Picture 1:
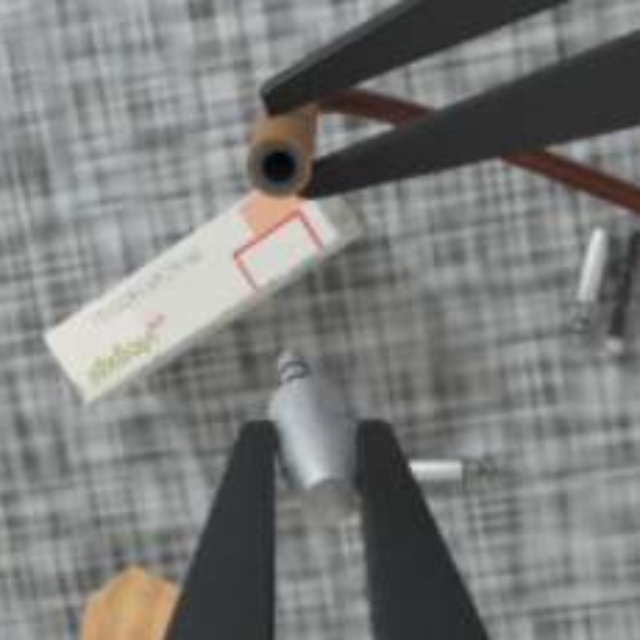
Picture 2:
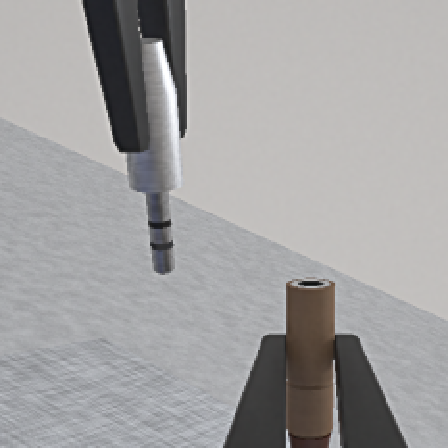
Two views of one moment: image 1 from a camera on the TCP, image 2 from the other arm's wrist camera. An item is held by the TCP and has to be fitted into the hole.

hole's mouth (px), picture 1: (279, 167)
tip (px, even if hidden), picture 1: (291, 361)
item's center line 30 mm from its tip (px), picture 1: (324, 479)
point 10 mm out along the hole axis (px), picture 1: (273, 195)
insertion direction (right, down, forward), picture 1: [0.05, -0.47, 0.88]
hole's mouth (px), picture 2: (310, 283)
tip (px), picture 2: (164, 271)
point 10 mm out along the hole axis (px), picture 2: (311, 217)
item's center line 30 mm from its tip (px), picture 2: (146, 75)
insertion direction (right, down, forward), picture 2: [0.00, 0.95, 0.31]
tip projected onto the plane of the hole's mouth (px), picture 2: (164, 273)
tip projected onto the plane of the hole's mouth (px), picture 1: (291, 360)

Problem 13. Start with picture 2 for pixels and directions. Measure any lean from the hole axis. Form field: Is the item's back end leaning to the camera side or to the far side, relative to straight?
The back end leans 9° to the camera side.

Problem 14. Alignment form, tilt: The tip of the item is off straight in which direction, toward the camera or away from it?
The tip is off straight by 9° away from the camera.

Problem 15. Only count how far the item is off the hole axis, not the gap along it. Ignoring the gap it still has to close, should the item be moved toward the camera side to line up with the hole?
Yes

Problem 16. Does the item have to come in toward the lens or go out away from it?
in

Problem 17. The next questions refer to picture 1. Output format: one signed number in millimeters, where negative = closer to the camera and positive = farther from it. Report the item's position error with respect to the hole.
23

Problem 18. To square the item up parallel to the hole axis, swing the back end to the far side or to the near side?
far side
